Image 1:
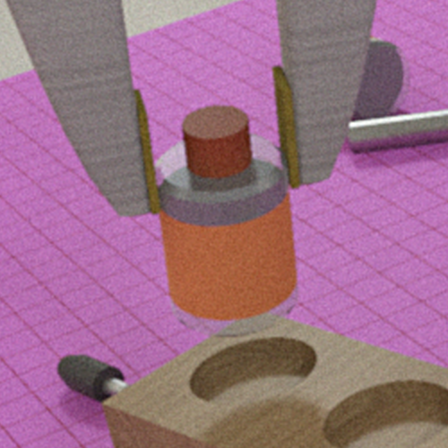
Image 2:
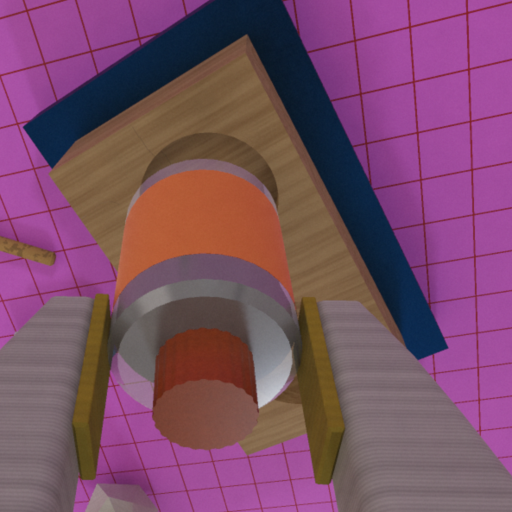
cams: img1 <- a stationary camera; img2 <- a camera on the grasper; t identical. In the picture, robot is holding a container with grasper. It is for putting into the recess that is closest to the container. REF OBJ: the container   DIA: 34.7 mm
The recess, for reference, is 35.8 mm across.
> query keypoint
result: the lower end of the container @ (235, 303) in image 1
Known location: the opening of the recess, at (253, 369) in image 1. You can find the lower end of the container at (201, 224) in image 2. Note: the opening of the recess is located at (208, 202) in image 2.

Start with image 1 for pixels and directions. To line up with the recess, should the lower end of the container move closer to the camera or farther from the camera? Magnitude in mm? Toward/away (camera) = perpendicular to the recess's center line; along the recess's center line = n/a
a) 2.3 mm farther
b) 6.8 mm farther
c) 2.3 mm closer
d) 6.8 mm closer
c
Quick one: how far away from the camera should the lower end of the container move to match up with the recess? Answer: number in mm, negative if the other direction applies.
-2.3
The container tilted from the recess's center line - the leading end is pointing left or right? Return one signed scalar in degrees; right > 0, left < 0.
-6
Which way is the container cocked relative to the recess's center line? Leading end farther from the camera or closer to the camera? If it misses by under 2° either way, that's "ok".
farther
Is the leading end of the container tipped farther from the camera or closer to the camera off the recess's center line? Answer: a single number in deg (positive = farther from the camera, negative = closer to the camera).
+9
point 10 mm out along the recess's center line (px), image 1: (245, 338)
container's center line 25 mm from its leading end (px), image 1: (227, 227)
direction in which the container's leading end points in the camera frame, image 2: [0.02, -0.65, 0.76]
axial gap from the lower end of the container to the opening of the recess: 20.1 mm
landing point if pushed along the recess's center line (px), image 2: (207, 193)
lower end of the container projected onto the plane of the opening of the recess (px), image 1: (250, 366)
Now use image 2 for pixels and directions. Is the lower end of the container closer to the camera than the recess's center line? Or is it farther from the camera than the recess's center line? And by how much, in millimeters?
2.2 mm closer
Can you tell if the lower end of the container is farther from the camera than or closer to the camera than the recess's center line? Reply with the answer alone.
closer
